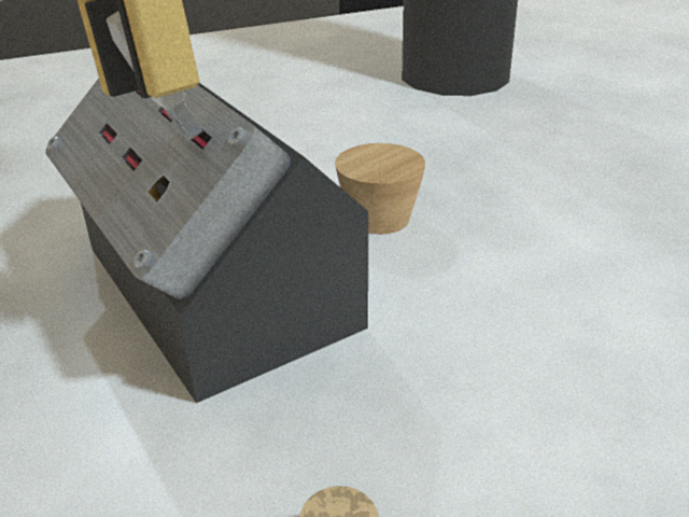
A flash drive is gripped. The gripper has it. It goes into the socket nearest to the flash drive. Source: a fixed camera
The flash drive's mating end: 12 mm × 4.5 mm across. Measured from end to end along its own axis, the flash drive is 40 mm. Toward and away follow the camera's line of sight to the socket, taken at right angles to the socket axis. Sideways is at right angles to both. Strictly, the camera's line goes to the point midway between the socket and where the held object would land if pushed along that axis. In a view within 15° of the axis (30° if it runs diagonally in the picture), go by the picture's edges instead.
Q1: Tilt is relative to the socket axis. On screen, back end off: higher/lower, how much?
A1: Higher, 19°
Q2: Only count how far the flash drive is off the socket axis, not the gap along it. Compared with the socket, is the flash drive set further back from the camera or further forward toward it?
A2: Further back
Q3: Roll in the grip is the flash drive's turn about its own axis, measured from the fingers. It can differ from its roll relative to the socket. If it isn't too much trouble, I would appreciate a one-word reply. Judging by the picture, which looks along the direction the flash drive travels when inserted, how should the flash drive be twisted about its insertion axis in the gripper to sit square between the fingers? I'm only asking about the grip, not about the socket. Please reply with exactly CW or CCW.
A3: CCW
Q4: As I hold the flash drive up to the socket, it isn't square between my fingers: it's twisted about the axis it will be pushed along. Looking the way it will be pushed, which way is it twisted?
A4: Clockwise
